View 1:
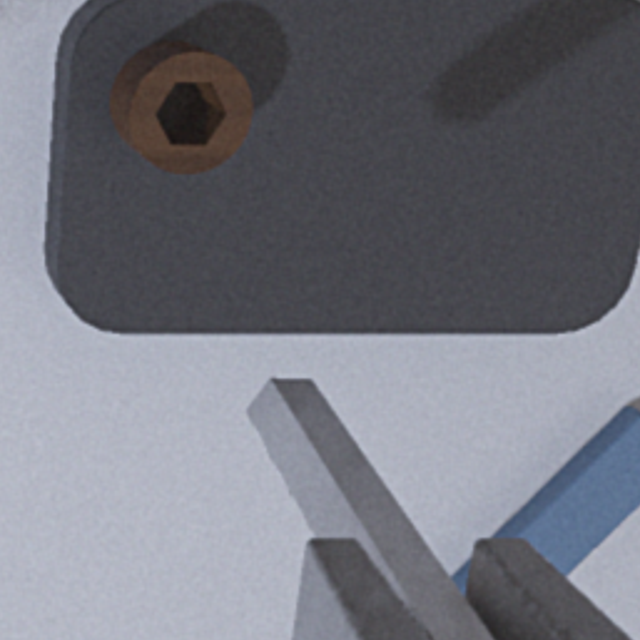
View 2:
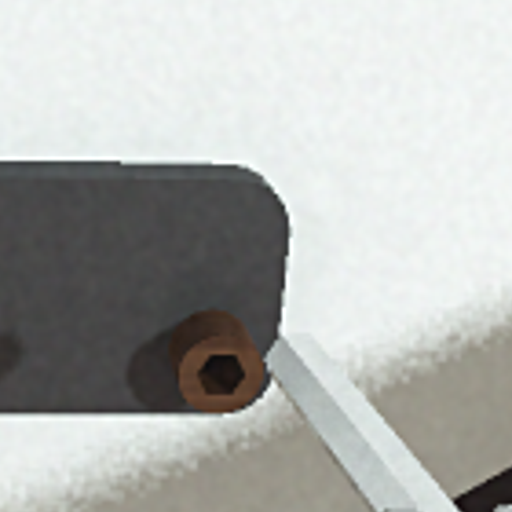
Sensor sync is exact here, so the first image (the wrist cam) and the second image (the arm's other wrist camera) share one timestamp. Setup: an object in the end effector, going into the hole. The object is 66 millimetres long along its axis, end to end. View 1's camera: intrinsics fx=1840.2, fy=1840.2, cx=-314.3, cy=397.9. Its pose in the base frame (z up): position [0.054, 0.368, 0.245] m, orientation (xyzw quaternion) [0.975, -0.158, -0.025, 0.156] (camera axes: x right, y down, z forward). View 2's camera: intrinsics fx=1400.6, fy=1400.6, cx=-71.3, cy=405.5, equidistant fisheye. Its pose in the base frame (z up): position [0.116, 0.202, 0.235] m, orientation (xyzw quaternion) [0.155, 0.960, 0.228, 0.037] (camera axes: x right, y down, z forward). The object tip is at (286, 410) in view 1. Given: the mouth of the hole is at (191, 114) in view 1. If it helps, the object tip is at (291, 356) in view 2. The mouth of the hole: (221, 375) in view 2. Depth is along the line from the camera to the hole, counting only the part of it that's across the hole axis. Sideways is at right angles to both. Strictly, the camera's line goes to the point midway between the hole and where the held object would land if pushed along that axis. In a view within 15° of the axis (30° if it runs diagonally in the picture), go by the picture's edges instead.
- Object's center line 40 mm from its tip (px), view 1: (382, 564)
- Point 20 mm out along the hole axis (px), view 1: (237, 143)
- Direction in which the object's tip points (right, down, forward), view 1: [0.11, -0.31, 0.94]
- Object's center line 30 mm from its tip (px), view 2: (374, 461)
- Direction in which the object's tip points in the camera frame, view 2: [-0.11, -0.44, 0.89]
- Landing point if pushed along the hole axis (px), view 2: (230, 246)
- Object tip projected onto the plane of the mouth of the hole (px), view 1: (179, 300)
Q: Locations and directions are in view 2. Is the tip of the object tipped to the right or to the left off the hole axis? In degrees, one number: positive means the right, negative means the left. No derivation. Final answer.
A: -6
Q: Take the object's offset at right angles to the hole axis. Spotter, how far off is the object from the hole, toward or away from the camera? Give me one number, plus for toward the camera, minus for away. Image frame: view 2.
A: +21 mm
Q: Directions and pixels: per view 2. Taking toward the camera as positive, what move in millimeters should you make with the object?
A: -21 mm
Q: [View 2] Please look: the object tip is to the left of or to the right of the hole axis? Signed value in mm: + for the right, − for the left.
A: 11
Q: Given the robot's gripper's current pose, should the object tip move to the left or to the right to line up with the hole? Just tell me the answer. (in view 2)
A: Left
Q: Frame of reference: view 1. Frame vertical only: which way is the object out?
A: Toward the bottom
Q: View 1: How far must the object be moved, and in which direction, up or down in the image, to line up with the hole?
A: 23 mm up
